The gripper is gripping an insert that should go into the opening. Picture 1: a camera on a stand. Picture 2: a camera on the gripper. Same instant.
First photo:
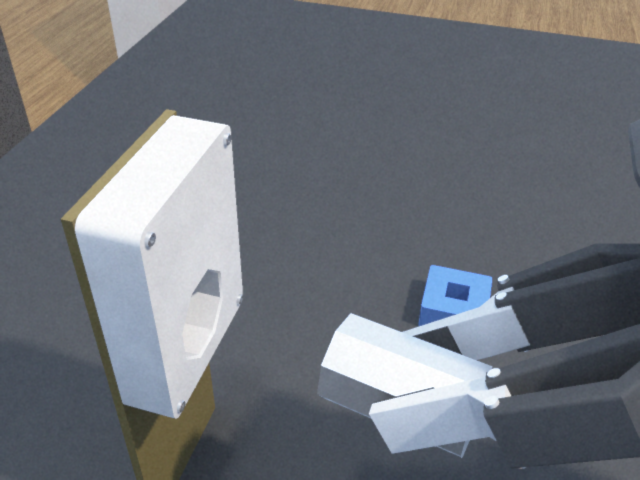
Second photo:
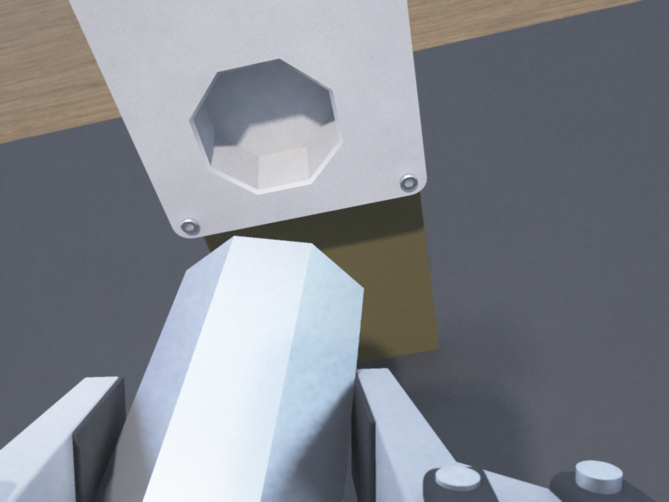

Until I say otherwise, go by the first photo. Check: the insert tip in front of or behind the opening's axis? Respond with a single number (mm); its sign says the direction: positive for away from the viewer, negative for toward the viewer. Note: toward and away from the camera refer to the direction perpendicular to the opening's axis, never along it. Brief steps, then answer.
The first photo: tip at (337, 356), opening at (204, 314)
The second photo: tip at (275, 304), opening at (267, 131)
Let g be the gap along the axis, d the offset away from the first photo's camera, and s the offset downward in the first photo
s ≈ 3.9 mm
In the first photo it looks 58.8 mm out along the axis: 0.94 g + 0.34 d = 58.8
In the second photo it looks 1.8 mm across the axis (right is positive): 0.81 d - 0.58 s = 1.8
Solving: g = 60.7 mm, d = 5.0 mm
Final answer: 5.0
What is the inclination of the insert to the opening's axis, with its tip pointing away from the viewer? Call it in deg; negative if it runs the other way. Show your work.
If it were straight, the insert would be seen about 82° from end-on
It's seen about 75° from end-on
Its tail end leans 82 - 75 = 7° toward the viewer, so its tip points away from the viewer
Final answer: 7
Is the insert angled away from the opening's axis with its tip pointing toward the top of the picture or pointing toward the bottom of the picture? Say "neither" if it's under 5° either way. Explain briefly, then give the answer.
Tip at (337, 356)
30 mm back along its center line: (403, 383)
If it were straight, that would be at (407, 373)
The difference has a component of 10.0 px toward the bottom of the picture
At about 2.47 px/mm, that's 10.0 / 2.47 = 4.0 mm
Its tail end leans asin(4.0 / 30) = 8° that way, so its tip points toward the top of the picture
Final answer: up
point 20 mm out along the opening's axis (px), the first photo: (247, 324)
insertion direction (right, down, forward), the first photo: [-0.96, -0.20, 0.21]
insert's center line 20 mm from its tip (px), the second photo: (256, 383)
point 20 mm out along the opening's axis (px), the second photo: (267, 172)
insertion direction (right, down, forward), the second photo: [-0.07, -0.64, 0.76]
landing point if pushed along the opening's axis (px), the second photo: (273, 151)
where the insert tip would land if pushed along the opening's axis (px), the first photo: (205, 324)
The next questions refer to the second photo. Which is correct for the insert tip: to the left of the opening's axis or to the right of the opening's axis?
right
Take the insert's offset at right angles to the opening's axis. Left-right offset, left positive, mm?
-1.7 mm
